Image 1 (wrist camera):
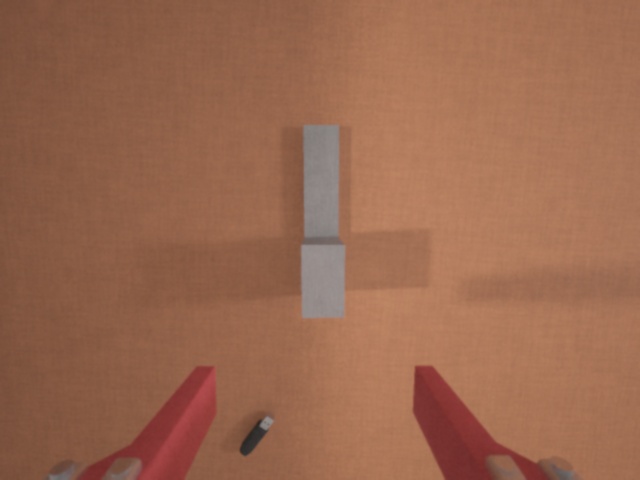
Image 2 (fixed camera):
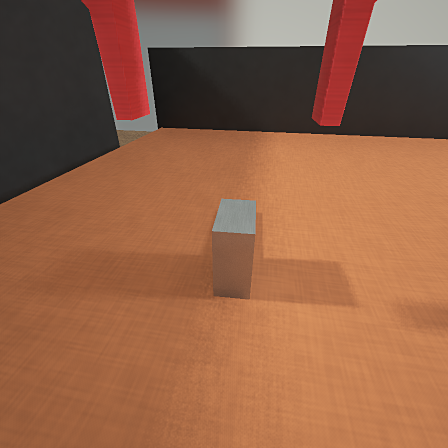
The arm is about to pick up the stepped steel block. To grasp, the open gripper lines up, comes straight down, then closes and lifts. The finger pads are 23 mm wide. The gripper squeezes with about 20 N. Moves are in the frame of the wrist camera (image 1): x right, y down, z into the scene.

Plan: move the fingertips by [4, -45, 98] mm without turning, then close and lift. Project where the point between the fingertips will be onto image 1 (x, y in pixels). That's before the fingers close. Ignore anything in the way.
[322, 267]

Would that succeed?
Yes.

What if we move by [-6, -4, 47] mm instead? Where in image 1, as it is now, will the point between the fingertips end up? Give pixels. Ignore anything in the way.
[306, 343]

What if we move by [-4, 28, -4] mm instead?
[306, 459]

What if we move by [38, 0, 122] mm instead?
[360, 316]

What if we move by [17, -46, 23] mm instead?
[348, 278]

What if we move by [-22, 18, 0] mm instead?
[266, 429]

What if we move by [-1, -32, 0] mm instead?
[312, 318]

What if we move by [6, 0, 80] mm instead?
[325, 331]

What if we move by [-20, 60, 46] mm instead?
[283, 448]
